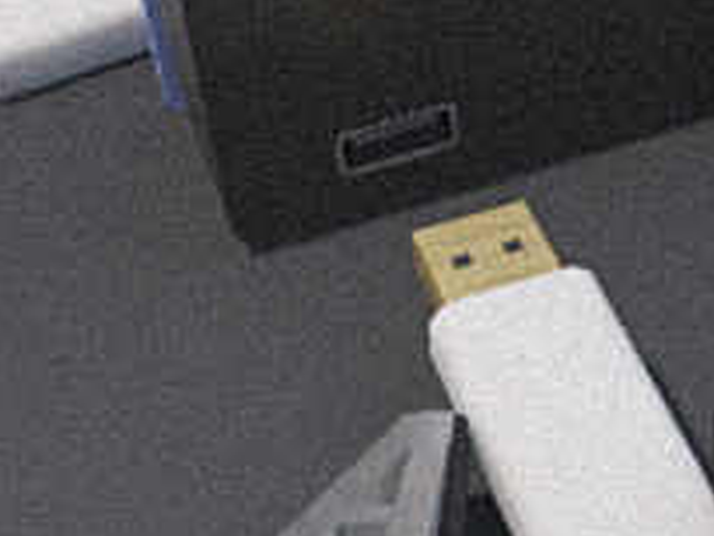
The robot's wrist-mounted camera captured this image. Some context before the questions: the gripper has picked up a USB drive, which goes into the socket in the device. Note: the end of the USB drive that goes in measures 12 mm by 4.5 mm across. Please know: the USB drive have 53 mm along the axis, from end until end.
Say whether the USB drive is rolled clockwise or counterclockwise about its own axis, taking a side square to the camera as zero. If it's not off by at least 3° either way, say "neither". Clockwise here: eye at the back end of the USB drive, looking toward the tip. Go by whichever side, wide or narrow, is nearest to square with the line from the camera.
Clockwise
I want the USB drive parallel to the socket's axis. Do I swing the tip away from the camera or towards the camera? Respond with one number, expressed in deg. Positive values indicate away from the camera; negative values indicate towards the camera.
2
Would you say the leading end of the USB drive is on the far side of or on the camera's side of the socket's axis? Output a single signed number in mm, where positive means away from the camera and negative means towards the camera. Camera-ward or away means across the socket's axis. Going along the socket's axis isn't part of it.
-3
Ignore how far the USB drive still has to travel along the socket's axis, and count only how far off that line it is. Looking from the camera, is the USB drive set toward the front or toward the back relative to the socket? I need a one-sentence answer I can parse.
It is set toward the front.
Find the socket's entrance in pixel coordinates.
(397,140)
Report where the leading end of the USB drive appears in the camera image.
(469,231)
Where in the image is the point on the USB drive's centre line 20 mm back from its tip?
(541,373)
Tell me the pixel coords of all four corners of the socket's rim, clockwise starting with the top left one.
(339,139), (450,106), (454,141), (345,174)
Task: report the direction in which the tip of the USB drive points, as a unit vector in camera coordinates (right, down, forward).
[-0.35, -0.59, 0.73]
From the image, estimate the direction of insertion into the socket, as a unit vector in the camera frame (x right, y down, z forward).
[-0.34, -0.56, 0.76]
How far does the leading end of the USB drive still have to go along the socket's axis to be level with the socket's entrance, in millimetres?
20 mm
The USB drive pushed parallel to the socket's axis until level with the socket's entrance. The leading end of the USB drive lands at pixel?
(409,112)
